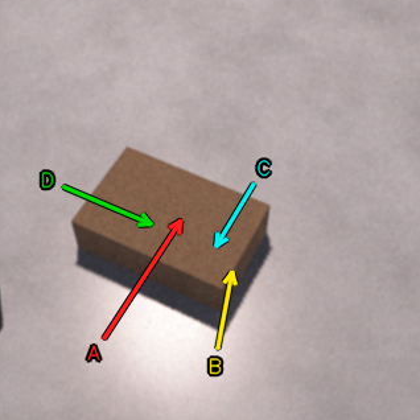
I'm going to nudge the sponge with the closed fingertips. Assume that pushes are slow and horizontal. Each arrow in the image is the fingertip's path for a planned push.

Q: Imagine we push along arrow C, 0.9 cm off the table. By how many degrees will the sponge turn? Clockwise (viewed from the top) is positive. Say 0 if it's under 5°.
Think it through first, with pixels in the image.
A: The push goes from (253, 184) to (216, 245).
In the image, it goes mostly down.
The center of mass is at (172, 226).
The push's line passes right of the center of mass.
Pushing down, right of the center of mass, turns it clockwise.
Answer: 31
